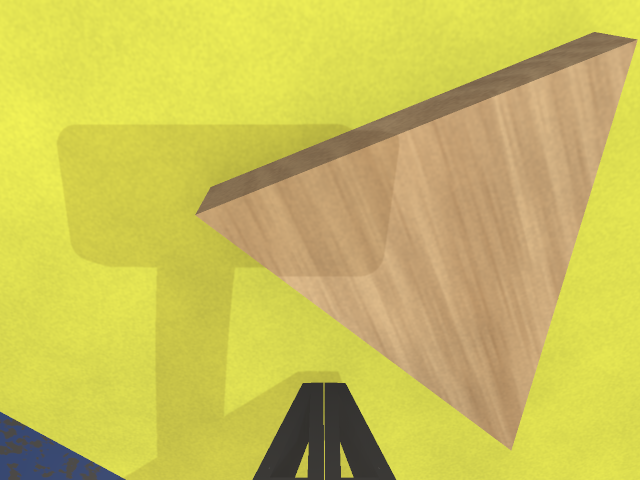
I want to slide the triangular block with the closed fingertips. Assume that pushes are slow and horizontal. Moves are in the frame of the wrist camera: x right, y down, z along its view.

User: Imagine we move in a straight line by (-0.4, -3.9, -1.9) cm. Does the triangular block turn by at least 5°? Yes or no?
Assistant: Yes

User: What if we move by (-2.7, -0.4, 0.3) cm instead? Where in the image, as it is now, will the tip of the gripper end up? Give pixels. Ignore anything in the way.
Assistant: (197, 379)

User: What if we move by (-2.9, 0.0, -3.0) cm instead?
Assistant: (133, 465)
